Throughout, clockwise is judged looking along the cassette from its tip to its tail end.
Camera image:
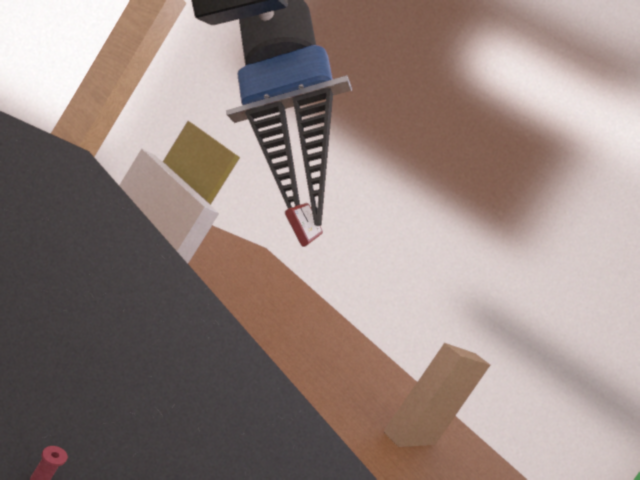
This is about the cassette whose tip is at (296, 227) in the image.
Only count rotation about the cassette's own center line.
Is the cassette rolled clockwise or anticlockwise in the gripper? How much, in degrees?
Anticlockwise, 14 deg
